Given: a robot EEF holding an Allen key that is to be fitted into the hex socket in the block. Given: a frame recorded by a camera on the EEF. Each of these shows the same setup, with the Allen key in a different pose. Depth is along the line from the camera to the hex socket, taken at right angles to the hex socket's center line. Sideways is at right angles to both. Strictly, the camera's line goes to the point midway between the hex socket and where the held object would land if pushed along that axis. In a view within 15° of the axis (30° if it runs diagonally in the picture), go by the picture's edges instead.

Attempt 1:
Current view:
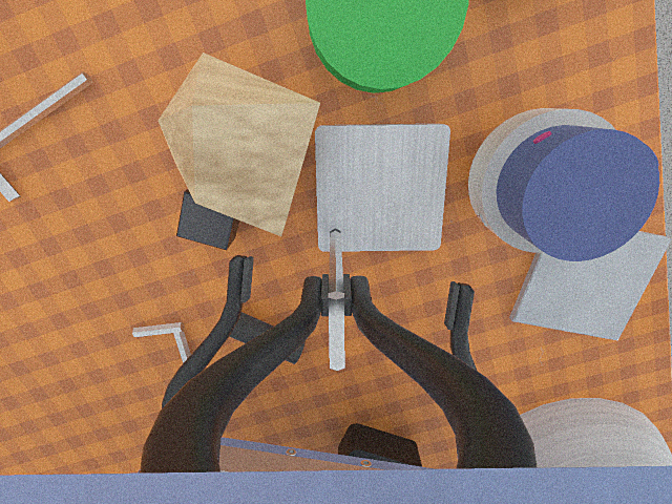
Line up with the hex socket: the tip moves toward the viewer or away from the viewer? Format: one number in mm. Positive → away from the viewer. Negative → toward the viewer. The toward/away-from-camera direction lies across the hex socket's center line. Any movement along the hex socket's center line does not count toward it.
0.0
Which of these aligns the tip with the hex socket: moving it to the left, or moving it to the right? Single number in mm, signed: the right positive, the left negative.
0.0
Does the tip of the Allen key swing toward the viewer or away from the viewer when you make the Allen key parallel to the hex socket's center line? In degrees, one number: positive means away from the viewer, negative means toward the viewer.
0.0

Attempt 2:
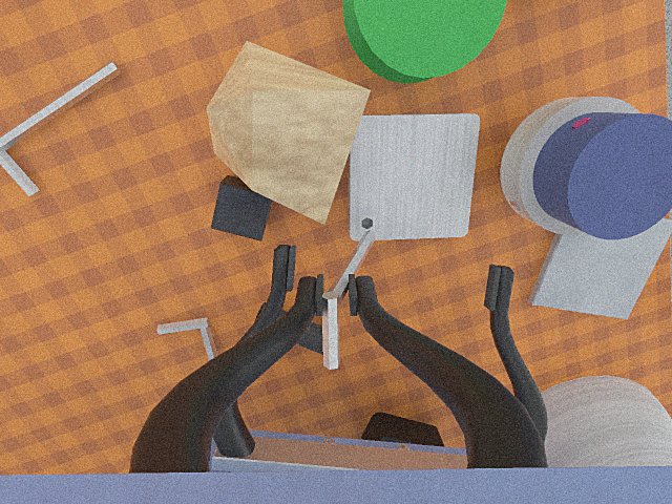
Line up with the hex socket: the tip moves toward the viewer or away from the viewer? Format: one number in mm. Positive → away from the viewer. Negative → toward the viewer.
-2.7
